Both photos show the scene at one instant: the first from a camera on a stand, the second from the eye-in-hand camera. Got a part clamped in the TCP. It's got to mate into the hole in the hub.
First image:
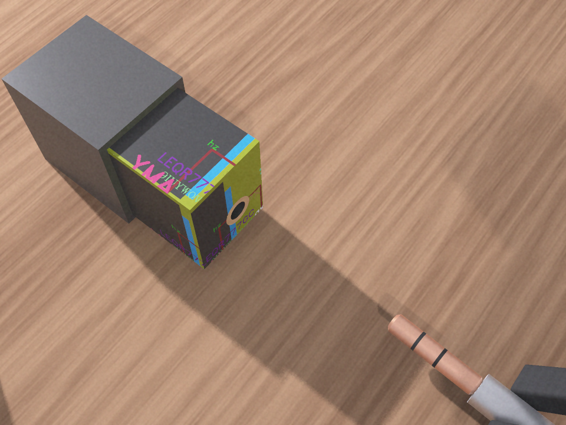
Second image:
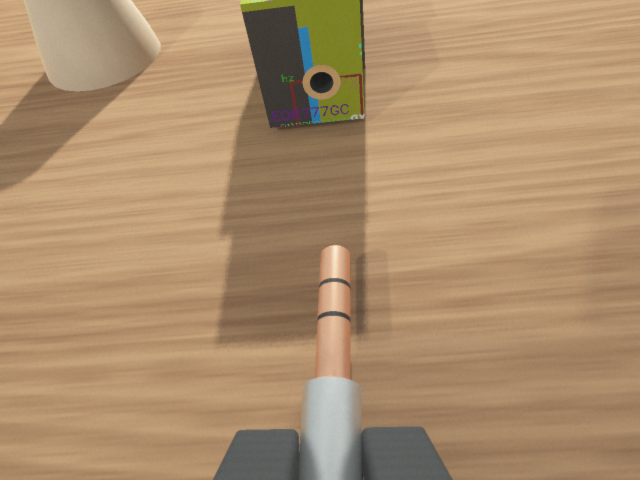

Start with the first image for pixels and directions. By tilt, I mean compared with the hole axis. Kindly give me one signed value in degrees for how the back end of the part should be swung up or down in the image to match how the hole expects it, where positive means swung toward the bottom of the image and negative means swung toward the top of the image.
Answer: -3°
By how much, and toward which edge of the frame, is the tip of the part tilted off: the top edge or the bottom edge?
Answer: 3° toward the top edge
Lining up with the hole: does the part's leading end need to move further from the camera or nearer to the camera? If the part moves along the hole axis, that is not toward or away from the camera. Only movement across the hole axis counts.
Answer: nearer
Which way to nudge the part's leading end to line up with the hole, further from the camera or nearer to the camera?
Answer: nearer
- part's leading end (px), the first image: (392, 320)
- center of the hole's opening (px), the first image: (237, 210)
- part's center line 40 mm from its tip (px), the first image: (508, 411)
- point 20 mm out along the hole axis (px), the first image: (287, 245)
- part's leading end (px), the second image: (335, 251)
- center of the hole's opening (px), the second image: (321, 82)
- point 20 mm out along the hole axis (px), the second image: (322, 124)
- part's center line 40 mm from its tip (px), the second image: (330, 449)
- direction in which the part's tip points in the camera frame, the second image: [0.04, -0.79, 0.62]
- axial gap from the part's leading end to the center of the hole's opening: 58.6 mm
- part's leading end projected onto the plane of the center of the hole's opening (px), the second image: (328, 95)
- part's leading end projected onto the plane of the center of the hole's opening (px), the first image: (242, 214)
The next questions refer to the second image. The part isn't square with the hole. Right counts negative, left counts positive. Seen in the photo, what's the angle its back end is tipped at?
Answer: 3°
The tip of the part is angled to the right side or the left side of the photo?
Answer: It is angled to the right side.
